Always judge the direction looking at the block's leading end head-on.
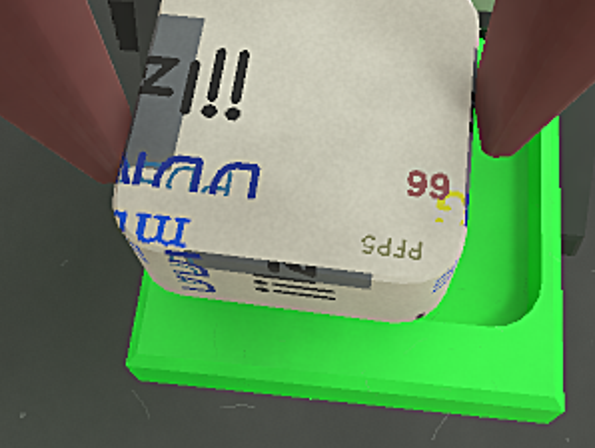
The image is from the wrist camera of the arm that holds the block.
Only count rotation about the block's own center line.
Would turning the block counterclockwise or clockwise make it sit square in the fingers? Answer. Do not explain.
Clockwise
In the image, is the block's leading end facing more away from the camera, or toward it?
Away
